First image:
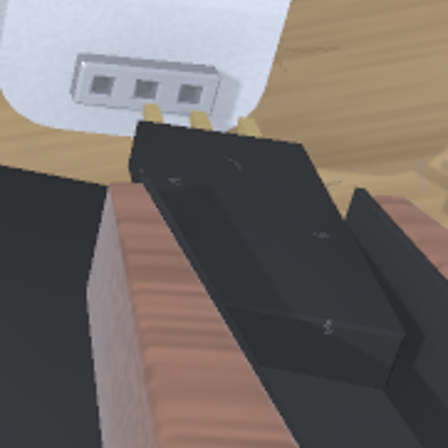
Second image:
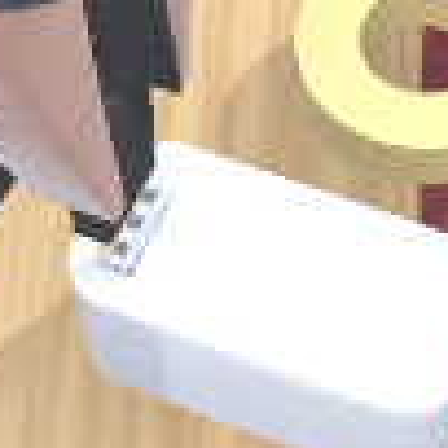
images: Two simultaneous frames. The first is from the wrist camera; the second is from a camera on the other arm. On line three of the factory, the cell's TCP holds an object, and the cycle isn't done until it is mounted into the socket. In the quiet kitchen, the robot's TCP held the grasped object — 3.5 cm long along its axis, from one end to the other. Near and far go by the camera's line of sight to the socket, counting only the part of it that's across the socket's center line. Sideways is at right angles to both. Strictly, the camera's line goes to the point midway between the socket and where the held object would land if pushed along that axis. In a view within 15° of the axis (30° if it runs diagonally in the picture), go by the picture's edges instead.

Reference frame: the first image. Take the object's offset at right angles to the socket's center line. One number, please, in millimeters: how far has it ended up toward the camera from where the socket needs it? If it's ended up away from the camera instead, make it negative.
-2.7 mm

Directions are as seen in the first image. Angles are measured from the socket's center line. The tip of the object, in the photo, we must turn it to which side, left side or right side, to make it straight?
left

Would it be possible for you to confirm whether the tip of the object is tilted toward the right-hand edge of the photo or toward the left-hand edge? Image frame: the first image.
It is tilted toward the right-hand edge.

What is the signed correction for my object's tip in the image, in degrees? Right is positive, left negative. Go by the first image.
-5°

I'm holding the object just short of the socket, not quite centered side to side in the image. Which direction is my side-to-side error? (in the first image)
Rightward.

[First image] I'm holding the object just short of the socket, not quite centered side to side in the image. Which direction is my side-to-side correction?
Leftward.

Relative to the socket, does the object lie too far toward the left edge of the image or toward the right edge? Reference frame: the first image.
It lies too far toward the right edge.

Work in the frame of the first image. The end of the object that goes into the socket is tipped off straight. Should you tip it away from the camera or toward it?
toward
